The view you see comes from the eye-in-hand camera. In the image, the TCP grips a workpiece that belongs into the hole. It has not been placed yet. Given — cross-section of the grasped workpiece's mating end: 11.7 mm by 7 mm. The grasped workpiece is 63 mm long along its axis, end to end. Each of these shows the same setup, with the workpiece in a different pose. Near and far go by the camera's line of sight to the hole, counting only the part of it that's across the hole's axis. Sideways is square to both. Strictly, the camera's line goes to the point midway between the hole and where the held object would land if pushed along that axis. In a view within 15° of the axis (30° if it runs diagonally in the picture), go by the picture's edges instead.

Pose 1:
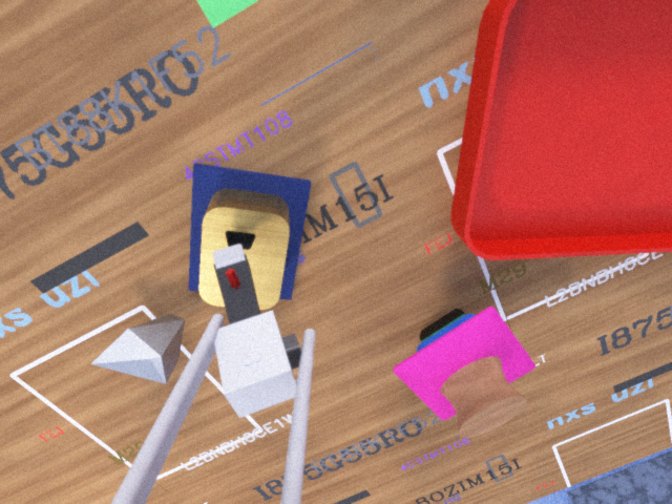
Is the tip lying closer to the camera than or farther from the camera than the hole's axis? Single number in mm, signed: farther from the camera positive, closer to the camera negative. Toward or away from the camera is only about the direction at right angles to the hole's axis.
2
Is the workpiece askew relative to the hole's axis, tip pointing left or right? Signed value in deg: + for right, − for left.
-17.7
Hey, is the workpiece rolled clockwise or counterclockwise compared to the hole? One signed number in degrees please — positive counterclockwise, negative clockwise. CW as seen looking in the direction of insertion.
20.1
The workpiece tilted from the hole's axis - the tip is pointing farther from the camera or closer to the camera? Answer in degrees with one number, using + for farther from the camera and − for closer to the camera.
-12.5
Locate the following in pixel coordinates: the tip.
[228, 253]
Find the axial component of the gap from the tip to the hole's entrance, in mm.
9 mm

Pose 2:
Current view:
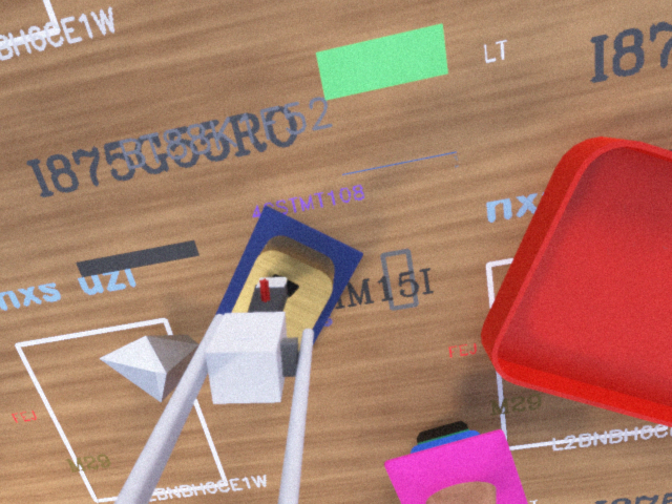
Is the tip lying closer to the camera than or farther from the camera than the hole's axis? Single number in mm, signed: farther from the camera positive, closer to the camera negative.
0
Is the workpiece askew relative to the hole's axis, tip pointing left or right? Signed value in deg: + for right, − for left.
-2.7
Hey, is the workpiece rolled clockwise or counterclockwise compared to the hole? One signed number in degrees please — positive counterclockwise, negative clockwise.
28.1
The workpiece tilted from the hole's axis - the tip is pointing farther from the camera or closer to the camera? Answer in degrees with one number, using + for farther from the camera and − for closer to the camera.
-0.7
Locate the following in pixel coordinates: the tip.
[273, 284]
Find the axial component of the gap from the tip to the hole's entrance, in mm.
2 mm

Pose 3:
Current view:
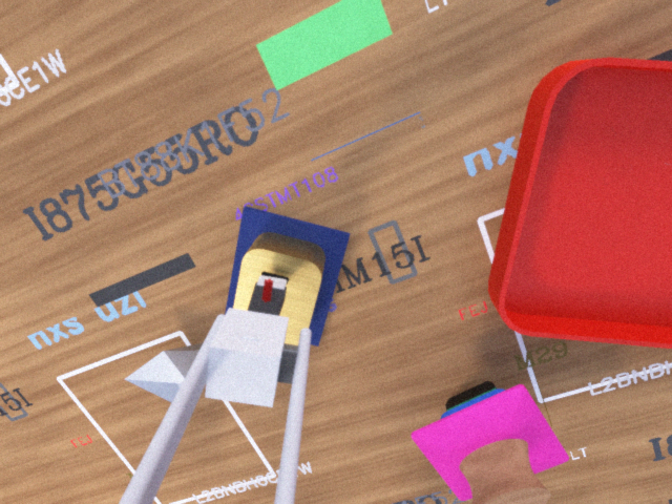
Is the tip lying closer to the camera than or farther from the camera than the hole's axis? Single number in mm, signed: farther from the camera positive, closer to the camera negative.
-2
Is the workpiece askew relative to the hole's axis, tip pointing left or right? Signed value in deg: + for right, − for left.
-2.7
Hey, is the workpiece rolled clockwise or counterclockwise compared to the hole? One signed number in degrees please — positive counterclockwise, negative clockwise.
3.7
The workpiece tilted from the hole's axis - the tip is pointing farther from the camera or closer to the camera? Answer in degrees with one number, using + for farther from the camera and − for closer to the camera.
2.6
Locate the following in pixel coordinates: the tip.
[272, 284]
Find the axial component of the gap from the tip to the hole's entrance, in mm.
5 mm

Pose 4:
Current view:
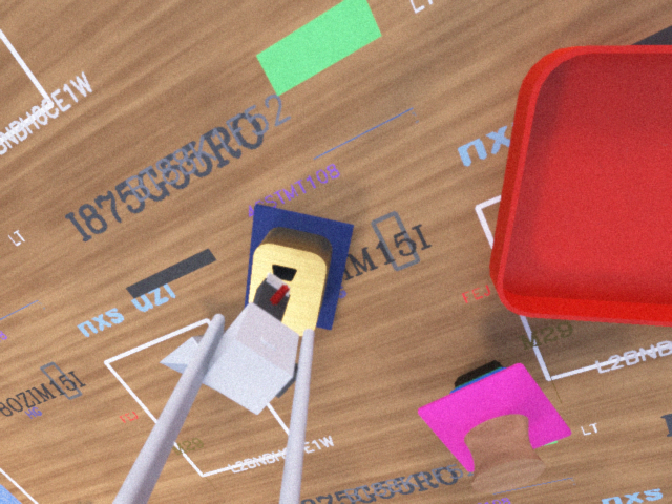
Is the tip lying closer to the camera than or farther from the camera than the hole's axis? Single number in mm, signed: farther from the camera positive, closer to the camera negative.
-6
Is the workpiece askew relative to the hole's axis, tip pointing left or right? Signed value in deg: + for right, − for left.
-4.6
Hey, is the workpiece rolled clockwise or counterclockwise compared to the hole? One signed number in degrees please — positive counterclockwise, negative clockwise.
-28.2
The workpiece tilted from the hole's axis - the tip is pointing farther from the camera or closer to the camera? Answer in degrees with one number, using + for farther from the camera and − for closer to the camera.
7.0
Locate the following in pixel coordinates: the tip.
[275, 284]
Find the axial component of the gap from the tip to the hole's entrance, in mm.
22 mm

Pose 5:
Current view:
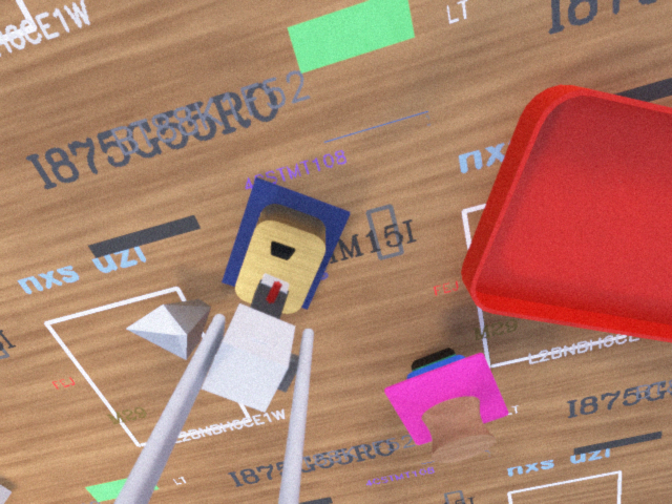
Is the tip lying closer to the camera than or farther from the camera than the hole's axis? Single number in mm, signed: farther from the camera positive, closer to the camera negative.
2
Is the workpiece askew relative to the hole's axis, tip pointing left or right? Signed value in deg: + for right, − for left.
2.6
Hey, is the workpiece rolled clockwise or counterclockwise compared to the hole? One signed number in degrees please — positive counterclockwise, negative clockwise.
-3.6
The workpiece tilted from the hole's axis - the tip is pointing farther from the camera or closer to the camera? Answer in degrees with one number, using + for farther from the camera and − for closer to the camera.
6.2
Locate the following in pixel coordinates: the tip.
[274, 284]
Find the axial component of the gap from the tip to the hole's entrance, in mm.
28 mm

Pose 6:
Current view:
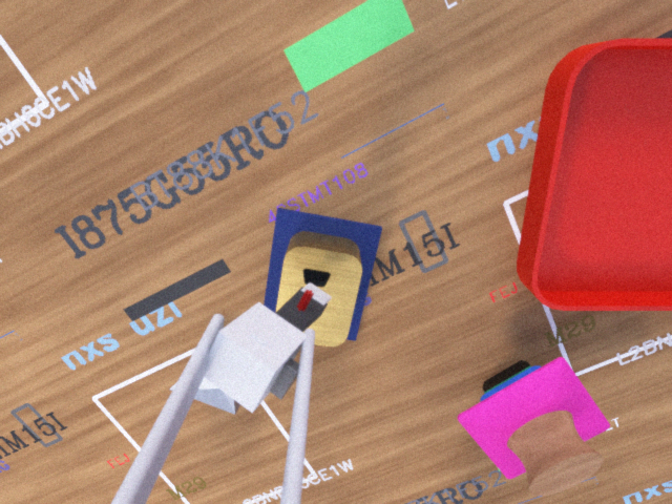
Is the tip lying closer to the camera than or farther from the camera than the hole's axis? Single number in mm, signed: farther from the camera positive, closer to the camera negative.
2
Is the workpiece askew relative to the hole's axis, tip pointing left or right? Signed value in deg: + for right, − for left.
20.0
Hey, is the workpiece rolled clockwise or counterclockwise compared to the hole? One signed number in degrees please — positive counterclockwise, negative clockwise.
-16.8
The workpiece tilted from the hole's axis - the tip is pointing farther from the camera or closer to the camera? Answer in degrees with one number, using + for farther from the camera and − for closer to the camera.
2.4
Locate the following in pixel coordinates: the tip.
[317, 295]
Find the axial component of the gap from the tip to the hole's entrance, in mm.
12 mm

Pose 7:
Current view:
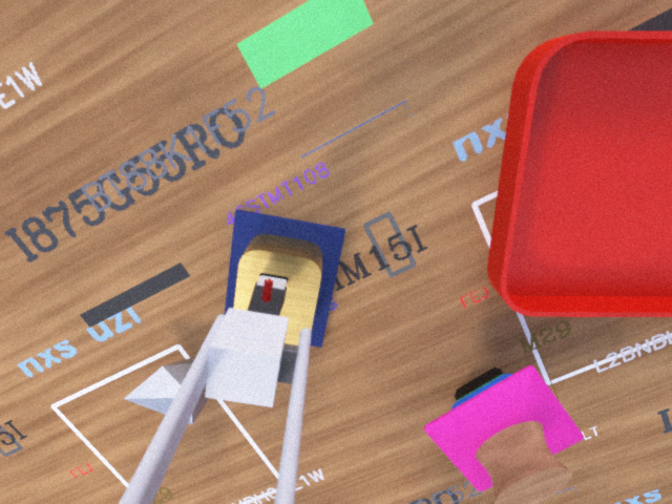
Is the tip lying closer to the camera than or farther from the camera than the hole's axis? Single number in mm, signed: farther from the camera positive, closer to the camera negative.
0
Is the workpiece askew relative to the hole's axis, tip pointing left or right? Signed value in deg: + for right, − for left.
0.0
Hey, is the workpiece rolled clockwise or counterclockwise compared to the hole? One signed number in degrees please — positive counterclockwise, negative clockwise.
0.0
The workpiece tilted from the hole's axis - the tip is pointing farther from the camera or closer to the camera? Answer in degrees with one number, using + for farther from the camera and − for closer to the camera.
0.0
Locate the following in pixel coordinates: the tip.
[272, 284]
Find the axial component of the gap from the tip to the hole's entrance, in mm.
1 mm
